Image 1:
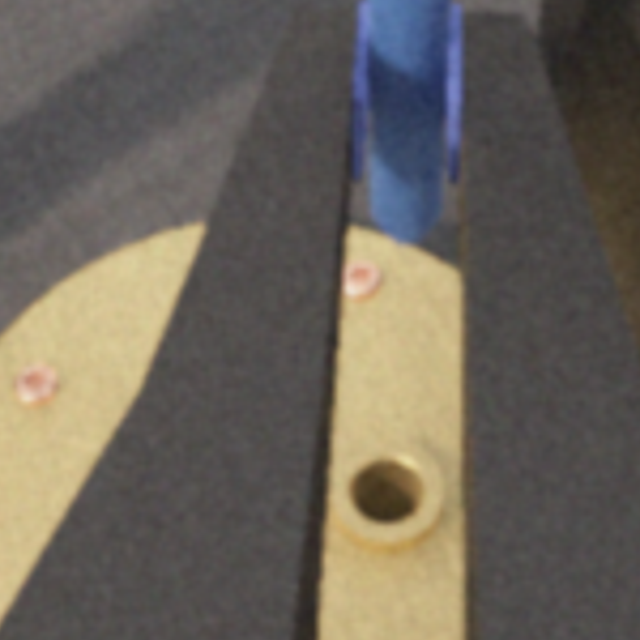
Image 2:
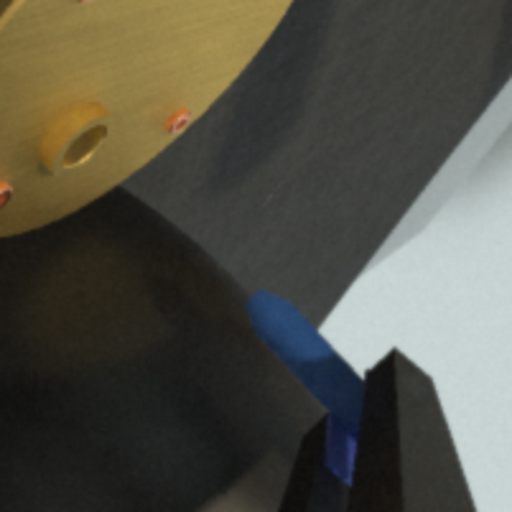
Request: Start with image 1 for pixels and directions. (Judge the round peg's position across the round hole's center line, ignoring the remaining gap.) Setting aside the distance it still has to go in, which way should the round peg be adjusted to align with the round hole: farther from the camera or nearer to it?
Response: Nearer

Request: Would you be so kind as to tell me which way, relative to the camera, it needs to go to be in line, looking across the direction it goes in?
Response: Toward the camera

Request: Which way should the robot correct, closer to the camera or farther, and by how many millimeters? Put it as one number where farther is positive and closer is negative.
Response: -11 mm

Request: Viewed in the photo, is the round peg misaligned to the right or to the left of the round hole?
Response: Right

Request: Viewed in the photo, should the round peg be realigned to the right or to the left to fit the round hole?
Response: Left
